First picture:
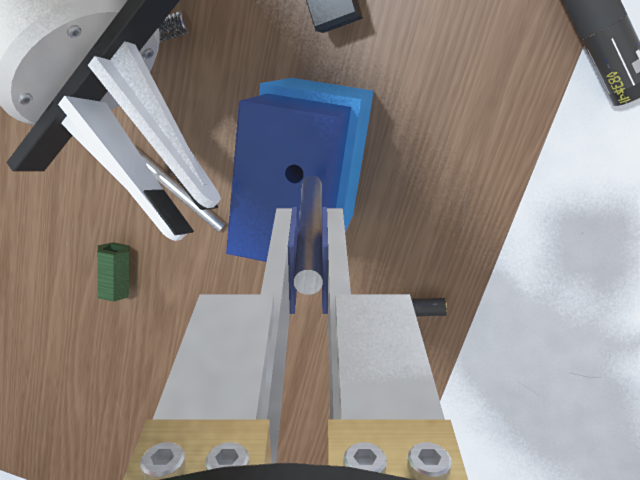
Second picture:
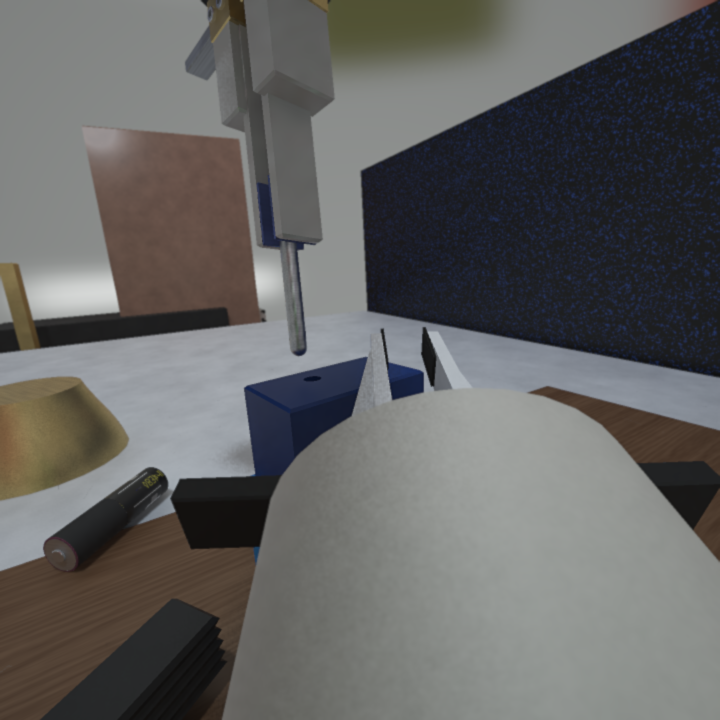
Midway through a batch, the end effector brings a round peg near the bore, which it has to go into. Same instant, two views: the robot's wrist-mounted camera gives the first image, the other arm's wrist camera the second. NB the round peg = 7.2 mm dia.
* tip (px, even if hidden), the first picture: (312, 181)
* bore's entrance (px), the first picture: (294, 174)
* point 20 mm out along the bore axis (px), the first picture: (281, 185)
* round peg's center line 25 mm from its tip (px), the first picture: (311, 207)
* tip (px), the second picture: (299, 356)
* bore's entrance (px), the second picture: (312, 378)
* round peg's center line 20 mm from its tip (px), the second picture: (294, 308)
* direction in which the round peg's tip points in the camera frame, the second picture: [0.10, 0.99, 0.04]
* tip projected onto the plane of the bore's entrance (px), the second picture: (301, 374)
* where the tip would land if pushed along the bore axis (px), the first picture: (316, 177)
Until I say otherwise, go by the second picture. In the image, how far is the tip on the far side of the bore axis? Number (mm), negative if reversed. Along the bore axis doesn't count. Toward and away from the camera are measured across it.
7
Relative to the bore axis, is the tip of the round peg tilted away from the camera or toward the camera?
toward
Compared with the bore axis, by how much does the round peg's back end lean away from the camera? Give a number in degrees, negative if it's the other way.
12.5
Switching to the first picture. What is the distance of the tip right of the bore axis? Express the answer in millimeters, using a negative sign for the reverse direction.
9
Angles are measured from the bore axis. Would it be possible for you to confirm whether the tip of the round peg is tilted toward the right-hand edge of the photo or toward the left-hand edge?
It is tilted toward the left-hand edge.
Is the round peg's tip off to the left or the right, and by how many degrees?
The left, 10.3°
